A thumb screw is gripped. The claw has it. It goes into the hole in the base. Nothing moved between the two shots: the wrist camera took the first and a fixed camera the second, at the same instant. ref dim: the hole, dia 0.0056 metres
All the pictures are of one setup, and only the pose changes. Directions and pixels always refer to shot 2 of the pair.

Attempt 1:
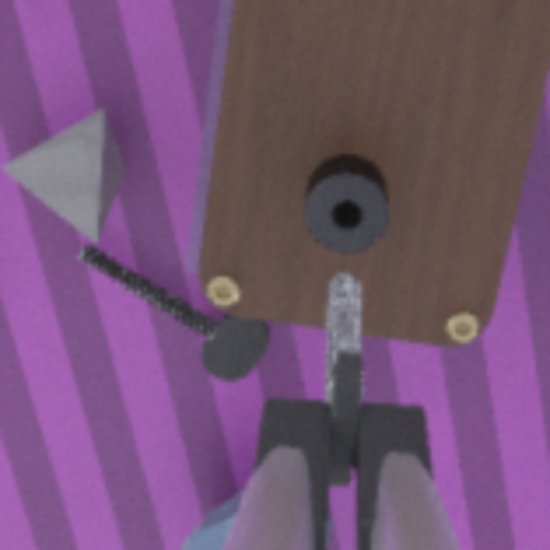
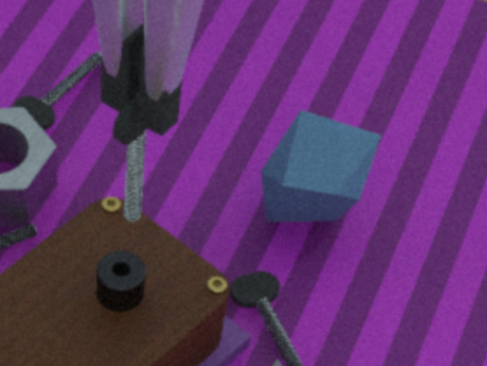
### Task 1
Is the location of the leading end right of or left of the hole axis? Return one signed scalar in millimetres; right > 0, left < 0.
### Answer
2.5

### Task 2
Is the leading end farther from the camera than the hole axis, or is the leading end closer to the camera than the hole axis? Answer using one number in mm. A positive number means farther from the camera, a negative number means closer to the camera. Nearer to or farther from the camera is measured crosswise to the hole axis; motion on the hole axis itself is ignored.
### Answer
3.3

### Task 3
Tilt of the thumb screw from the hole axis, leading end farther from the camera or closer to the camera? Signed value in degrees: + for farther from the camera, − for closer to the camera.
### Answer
0

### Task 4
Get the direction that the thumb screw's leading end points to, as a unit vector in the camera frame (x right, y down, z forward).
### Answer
[-0.02, 0.52, 0.85]

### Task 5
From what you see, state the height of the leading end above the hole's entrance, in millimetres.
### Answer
21.5 mm

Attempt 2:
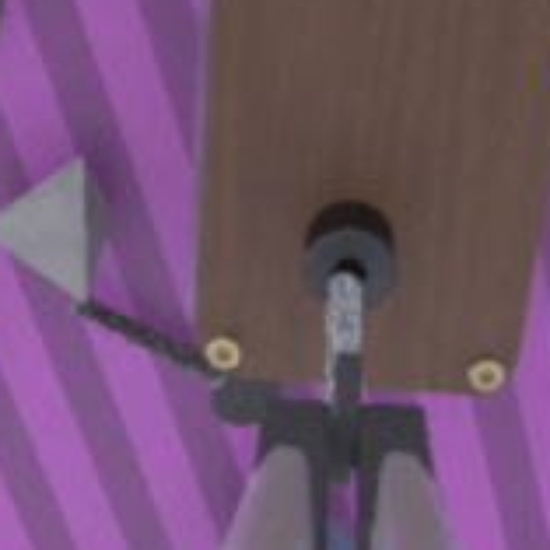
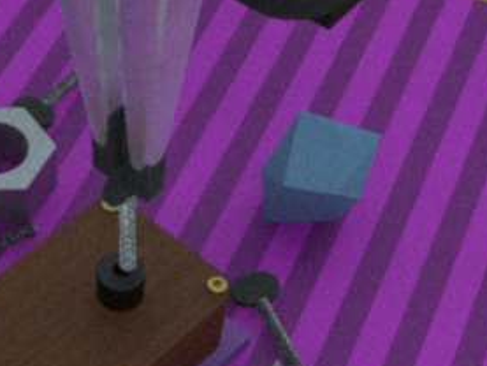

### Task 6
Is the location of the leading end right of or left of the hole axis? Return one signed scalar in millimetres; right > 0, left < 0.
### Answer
1.9

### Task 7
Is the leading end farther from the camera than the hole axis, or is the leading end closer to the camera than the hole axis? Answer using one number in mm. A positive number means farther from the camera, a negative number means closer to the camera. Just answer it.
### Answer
1.2

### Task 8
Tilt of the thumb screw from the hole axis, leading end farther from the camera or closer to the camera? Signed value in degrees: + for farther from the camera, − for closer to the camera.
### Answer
3

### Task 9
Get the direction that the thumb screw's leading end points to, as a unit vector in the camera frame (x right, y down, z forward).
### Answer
[0.01, 0.49, 0.87]

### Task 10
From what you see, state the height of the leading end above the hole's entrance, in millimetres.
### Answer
0.9 mm

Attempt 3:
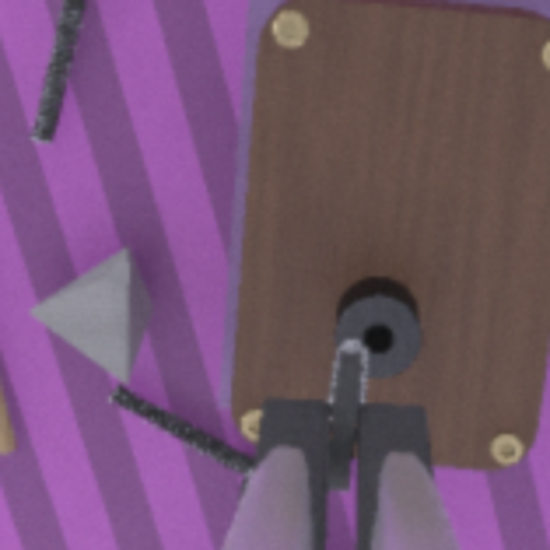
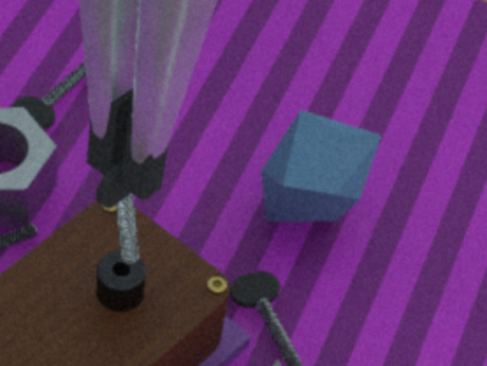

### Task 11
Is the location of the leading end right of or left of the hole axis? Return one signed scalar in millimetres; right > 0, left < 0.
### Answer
2.5

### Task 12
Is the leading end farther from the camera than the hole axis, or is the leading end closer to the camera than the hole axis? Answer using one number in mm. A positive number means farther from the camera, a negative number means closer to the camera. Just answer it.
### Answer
-4.1

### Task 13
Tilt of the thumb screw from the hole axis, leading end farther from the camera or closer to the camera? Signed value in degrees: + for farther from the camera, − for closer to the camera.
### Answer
8

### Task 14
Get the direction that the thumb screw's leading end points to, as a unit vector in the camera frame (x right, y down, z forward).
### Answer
[0.06, 0.40, 0.91]

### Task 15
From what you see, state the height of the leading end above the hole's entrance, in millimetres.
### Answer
11.6 mm
